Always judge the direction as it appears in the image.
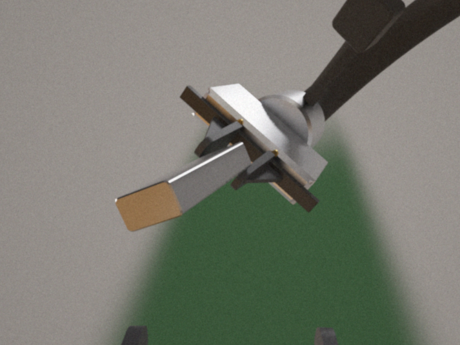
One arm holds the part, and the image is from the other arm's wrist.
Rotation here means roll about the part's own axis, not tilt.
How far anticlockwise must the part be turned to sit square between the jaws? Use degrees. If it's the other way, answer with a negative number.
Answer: 28.2
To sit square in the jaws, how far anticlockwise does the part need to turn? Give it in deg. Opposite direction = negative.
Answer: 28.2
